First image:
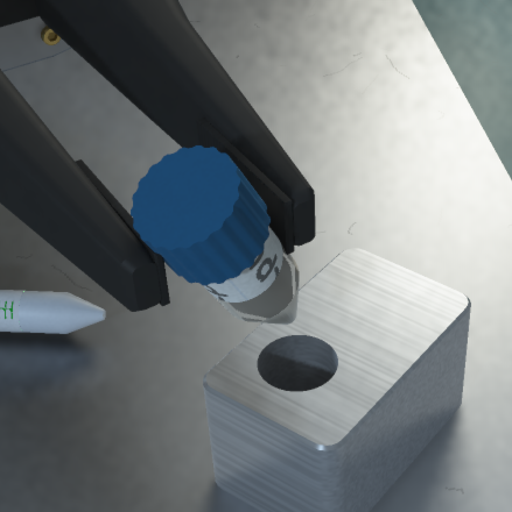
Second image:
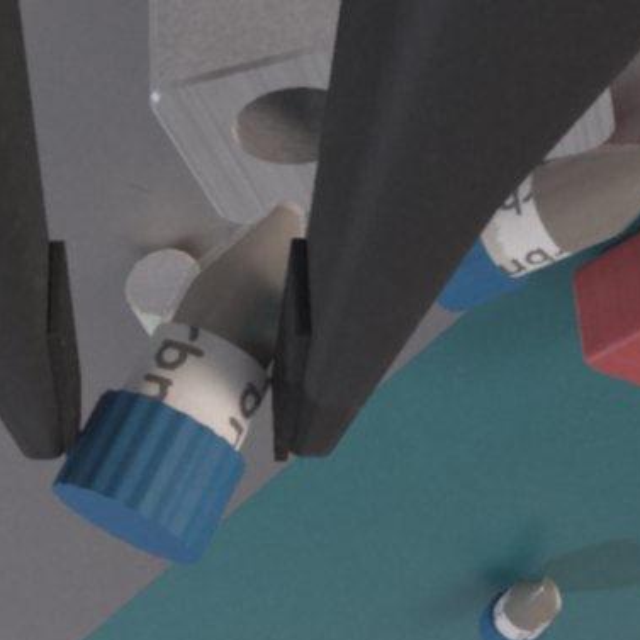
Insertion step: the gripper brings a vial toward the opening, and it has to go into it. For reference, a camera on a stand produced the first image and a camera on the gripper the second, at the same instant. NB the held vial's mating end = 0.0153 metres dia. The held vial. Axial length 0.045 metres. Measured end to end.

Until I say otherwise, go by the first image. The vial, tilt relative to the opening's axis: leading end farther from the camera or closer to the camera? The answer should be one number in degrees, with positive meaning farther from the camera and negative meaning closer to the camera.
20

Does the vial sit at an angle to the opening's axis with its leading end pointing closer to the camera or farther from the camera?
farther

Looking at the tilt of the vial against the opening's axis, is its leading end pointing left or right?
right

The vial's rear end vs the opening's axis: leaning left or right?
left

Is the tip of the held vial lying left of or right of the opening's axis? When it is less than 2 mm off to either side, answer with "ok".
ok

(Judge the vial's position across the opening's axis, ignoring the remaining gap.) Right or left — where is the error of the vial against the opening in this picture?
Left
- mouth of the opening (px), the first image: [297, 362]
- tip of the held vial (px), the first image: [287, 315]
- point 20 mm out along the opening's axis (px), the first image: [294, 286]
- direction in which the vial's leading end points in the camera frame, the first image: [0.31, 0.40, 0.87]
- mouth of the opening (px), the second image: [296, 127]
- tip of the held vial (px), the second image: [290, 208]
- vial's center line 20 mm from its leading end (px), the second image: [219, 344]
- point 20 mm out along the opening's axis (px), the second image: [303, 263]
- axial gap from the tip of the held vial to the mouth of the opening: 1.3 cm
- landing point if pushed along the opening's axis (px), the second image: [286, 123]
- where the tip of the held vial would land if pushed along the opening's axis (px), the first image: [289, 362]

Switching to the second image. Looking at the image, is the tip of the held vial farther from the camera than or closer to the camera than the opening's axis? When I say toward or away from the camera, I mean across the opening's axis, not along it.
closer

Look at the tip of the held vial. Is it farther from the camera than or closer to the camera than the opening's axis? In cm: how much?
0.1 cm closer
